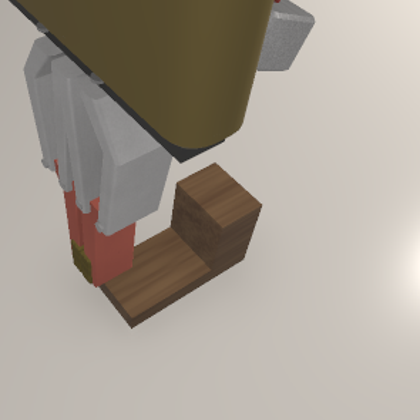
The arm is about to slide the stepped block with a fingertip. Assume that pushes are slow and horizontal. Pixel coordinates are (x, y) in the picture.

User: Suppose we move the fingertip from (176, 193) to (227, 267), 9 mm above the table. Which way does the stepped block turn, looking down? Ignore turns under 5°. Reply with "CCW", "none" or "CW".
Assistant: CW
